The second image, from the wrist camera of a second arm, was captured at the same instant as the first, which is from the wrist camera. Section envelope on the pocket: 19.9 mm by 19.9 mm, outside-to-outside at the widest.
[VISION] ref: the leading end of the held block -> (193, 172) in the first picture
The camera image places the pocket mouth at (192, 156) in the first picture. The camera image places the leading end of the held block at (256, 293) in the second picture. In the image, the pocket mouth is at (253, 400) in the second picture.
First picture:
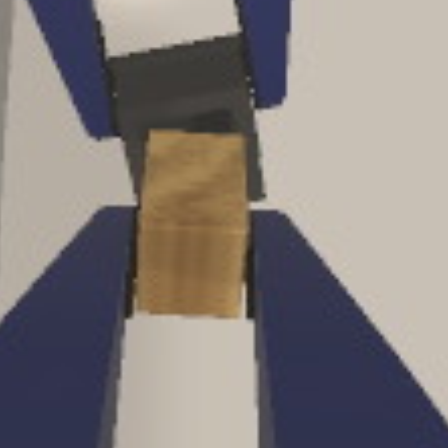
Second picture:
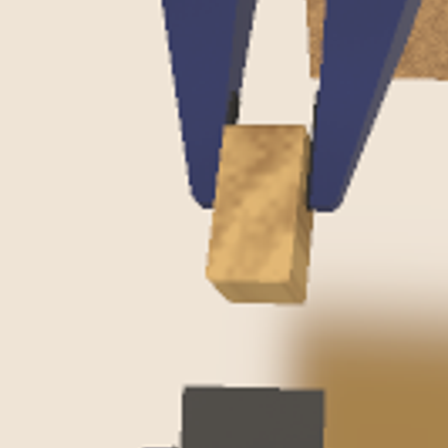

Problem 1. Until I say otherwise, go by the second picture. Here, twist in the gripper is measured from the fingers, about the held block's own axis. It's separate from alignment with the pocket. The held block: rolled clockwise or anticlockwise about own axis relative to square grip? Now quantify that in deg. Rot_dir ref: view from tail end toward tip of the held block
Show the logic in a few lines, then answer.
Across its tip, its midline runs from (219, 291) to (294, 294)
Square in the fingers, that would run from (218, 291) to (294, 295)
So it's rolled about 2° clockwise
=> clockwise, 2°
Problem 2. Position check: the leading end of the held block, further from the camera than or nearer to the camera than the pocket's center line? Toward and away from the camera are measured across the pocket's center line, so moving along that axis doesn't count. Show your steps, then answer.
The second picture: tip at (256, 293), pocket at (253, 400)
The first picture: tip at (193, 172), pocket at (192, 156)
Let g be the gap along the axis, d the offset away from the second picture's camera, and s the offset to the right in the second picture
s ≈ -0.1 mm
In the second picture it looks 24.2 mm out along the axis: 0.98 g - 0.19 d = 24.2
In the first picture it looks 3.3 mm out along the axis: 0.48 g + 0.87 d + 0.05 s = 3.3
Solving: g = 23.0 mm, d = -8.9 mm
=> nearer
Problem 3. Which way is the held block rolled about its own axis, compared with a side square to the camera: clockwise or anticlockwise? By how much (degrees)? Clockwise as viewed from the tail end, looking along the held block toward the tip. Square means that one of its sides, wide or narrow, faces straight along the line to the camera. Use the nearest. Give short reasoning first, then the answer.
Across its tip, its midline runs from (219, 291) to (294, 294)
Square to the camera, that would run from (217, 289) to (295, 297)
So it's rolled about 15° clockwise
=> clockwise, 15°
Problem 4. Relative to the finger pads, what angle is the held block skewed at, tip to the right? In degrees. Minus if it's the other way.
0
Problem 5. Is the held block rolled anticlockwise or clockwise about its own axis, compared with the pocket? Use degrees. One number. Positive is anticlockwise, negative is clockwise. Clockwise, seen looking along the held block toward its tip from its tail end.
-14
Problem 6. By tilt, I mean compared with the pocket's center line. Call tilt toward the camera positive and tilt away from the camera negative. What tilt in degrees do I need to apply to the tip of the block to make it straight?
+3°
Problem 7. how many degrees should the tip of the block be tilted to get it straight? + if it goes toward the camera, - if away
+3°
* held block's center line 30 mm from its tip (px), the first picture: (191, 250)
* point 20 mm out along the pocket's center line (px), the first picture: (199, 201)
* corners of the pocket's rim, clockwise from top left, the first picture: (141, 126), (229, 110), (242, 185), (158, 201)
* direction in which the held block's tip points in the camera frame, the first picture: [-0.01, -0.51, 0.86]
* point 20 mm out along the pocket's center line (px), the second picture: (256, 316)
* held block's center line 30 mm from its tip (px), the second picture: (270, 171)
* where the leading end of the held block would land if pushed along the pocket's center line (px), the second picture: (253, 393)
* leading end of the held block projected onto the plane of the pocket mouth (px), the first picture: (186, 122)
